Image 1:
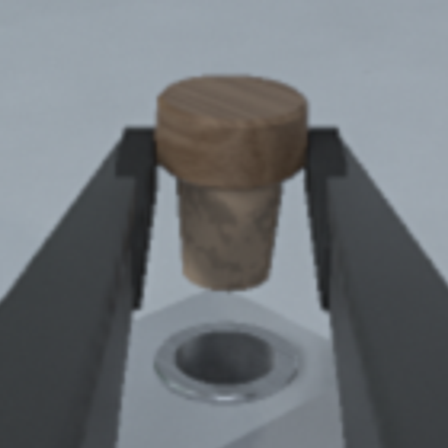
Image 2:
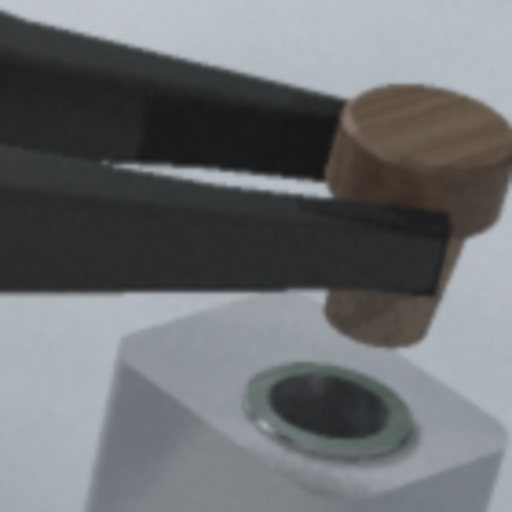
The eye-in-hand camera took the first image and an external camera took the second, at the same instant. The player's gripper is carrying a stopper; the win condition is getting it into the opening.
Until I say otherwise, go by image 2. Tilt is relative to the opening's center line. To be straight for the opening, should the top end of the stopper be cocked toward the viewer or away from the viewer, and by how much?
Away from the viewer, 2°

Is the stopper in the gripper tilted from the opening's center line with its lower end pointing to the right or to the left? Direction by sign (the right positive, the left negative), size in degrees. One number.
-1

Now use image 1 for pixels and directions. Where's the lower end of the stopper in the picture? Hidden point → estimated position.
(226, 271)

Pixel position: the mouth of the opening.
(225, 357)

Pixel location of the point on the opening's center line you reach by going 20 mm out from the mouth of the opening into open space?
(225, 260)

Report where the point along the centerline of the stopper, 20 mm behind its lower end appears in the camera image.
(230, 167)

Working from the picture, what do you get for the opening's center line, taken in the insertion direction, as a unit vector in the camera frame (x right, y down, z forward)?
[0.00, 0.95, 0.30]

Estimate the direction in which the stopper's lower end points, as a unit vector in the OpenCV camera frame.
[-0.03, 0.96, 0.29]

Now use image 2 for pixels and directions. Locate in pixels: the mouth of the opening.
(328, 406)

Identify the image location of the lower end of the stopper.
(375, 319)

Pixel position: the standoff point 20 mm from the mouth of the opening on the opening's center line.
(358, 292)

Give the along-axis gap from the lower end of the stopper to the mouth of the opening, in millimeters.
15.9 mm

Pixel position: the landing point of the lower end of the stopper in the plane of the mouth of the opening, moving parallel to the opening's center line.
(351, 409)

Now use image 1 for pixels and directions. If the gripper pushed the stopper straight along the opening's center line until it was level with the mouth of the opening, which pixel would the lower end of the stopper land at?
(226, 347)
